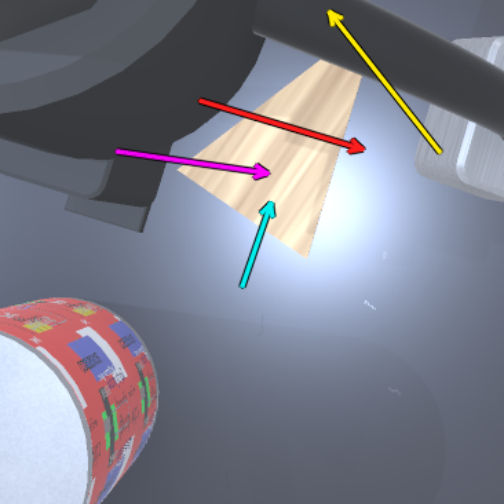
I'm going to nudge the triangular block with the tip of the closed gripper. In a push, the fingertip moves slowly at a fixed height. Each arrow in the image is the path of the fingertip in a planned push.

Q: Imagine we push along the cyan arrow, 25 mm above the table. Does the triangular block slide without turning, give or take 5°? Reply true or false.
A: true

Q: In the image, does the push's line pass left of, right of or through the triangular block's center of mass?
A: Through it

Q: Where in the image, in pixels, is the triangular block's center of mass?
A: [290, 151]

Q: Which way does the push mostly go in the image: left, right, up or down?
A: up
